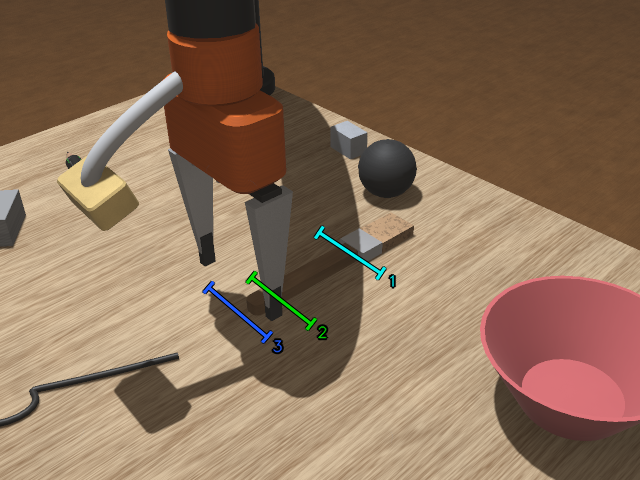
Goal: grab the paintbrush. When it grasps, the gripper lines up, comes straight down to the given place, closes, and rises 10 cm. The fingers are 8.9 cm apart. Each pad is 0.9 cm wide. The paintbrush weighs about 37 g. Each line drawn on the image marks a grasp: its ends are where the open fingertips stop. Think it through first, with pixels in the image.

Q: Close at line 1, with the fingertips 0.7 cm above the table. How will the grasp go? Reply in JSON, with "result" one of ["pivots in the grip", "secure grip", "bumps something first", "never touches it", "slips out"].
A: Open fingertips: (319, 232) and (380, 273)
Way in: clear.
The fingers overlap it by 0.6 cm from their tips.
Width at the pads: 3.2 cm
Once gripped, the pads press on it head-on.
Weight: about 37 g
Center of mass: (342, 256), 1.0 cm horizontally from the middle of where it's gripped
The pads can hold that.
Answer: {"result": "secure grip"}
